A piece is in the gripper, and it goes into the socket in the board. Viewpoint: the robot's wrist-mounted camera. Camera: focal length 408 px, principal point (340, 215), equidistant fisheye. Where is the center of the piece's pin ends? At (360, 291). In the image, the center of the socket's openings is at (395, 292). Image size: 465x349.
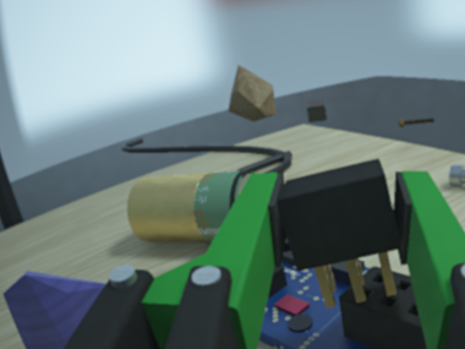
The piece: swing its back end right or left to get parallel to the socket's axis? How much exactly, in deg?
Right, 8.2°
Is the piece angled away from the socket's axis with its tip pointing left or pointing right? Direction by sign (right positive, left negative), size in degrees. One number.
8.2
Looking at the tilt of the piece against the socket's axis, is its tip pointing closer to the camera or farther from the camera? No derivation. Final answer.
Closer
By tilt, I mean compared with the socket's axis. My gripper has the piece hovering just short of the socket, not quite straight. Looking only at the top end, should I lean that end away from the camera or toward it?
Toward the camera.
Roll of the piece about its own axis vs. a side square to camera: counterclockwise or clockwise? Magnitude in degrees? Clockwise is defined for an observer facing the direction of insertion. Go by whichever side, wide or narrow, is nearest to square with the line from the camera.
Clockwise, 5.7°
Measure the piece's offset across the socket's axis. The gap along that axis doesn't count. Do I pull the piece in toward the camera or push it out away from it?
Push it out away from the camera, 2 mm.
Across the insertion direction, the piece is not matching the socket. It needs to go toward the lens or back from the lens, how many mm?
Back from the lens, 2 mm.
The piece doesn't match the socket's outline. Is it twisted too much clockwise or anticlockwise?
anticlockwise
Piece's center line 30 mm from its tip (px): (332, 185)
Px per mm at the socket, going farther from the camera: 2.2
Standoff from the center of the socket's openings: 3 mm
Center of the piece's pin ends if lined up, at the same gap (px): (395, 284)
